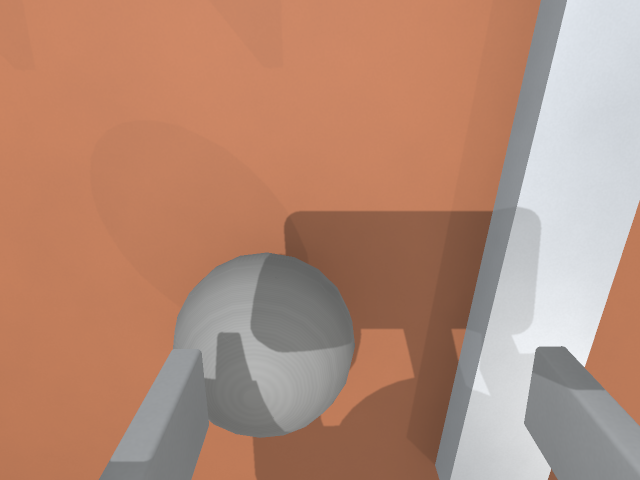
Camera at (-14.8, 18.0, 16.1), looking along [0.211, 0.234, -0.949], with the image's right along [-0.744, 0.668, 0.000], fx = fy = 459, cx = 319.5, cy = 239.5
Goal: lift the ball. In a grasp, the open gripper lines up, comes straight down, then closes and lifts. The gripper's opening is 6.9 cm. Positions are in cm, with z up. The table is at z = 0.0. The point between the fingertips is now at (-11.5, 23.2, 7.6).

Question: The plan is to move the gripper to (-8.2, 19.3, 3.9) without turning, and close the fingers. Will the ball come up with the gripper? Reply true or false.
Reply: false

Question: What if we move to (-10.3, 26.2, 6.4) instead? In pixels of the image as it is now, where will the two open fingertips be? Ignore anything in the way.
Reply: (268, 454) and (531, 453)

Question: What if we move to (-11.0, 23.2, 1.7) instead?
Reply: (237, 286) and (439, 285)

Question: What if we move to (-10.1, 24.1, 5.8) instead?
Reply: (211, 394) and (471, 392)

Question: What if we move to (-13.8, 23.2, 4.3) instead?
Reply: (291, 265) and (544, 263)

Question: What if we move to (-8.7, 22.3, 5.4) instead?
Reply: (132, 375) and (387, 373)

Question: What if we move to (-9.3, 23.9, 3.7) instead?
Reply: (204, 363) and (425, 361)

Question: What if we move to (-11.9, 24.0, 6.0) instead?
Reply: (259, 357) and (531, 355)
